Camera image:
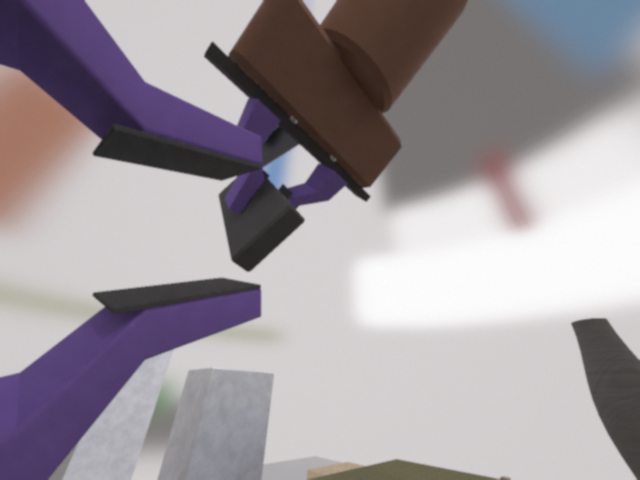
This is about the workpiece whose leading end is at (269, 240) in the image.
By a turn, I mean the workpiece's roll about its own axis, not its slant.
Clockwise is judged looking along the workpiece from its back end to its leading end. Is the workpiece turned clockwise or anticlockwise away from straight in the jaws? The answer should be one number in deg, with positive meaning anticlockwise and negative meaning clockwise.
11.3
